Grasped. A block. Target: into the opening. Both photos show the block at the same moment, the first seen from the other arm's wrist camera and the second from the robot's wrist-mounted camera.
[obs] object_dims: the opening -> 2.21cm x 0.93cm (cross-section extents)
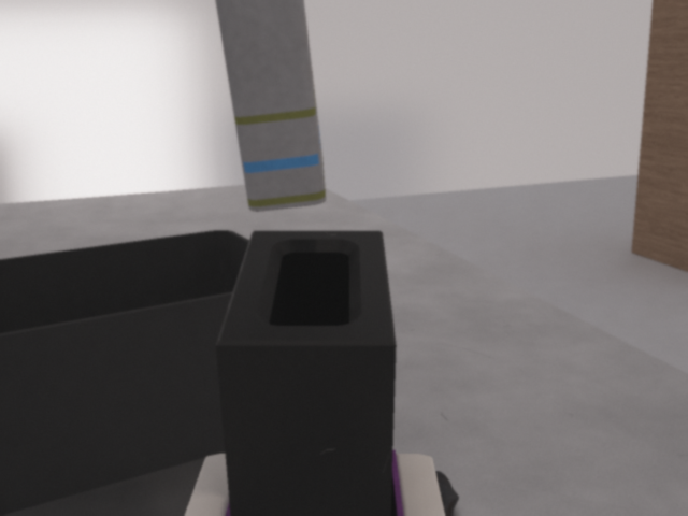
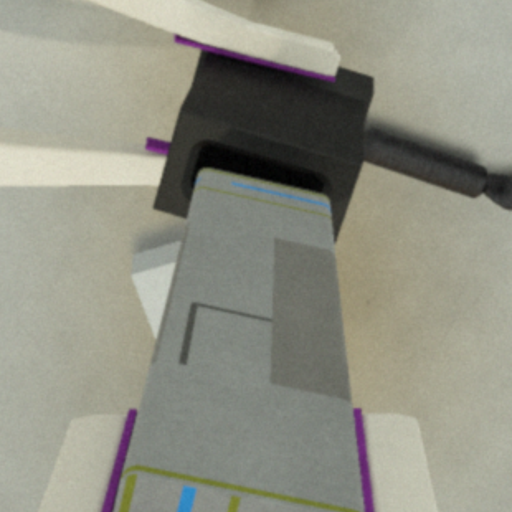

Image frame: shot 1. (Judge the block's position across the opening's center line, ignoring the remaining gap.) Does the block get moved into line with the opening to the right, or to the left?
right
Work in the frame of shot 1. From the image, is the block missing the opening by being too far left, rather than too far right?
Yes
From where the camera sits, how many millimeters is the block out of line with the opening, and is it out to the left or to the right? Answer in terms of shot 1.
2.5 mm, to the left
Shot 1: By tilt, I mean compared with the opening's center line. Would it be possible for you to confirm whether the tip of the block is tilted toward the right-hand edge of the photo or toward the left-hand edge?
It is tilted toward the right-hand edge.
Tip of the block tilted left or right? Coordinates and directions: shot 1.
Right
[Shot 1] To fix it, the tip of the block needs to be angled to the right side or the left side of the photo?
It needs to be angled to the left side.
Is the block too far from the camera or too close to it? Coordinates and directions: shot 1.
Too far from the camera, by 1.4 mm.
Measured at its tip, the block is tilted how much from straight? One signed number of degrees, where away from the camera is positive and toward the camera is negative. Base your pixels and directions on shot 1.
-3.0°
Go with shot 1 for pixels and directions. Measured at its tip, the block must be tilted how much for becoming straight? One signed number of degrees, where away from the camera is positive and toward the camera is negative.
+3.0°
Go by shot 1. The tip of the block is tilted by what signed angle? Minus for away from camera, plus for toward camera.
+3.0°
